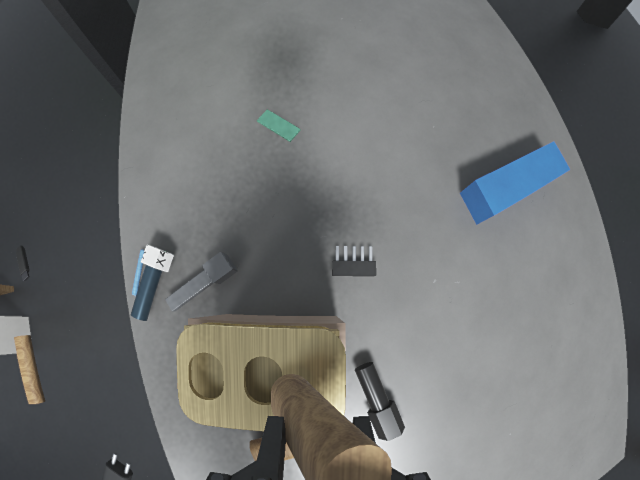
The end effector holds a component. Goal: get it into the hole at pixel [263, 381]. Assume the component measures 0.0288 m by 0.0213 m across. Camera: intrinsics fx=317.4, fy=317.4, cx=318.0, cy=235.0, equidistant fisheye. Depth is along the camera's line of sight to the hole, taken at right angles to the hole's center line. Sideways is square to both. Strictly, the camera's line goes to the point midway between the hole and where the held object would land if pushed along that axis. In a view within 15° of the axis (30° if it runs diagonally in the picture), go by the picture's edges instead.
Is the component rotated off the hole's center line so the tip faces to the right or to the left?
Left

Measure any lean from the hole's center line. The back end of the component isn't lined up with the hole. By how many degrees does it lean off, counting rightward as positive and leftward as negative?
+15°
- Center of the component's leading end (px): [291, 399]
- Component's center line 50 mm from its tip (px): [317, 436]
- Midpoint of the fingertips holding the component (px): [318, 426]
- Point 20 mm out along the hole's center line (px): [256, 390]
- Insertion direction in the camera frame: [0.00, 0.21, 0.98]
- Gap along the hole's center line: 15.7 mm
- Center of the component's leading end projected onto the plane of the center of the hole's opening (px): [293, 391]
